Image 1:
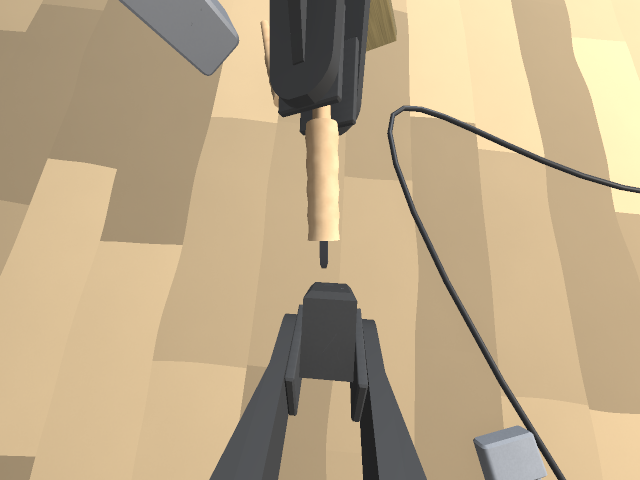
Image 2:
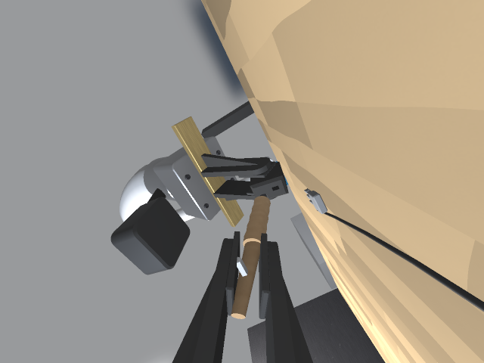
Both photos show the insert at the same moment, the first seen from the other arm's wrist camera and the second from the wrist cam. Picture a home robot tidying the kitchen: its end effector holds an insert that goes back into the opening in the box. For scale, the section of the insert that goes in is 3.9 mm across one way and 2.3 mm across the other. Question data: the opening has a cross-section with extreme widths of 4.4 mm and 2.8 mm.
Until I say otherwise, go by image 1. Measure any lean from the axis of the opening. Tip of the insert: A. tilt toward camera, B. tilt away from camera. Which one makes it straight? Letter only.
A
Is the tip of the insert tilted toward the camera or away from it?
away
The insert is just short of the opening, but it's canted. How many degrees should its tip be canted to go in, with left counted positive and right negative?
+4°
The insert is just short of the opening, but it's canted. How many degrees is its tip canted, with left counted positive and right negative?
-4°
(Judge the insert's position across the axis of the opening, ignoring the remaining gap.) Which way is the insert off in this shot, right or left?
It's off to the left.
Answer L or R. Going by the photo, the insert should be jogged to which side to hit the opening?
R
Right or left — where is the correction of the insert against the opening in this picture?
Right
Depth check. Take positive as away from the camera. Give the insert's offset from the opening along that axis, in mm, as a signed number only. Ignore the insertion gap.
-7.6
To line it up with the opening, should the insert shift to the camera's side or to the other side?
the other side
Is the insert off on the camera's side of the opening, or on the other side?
the camera's side
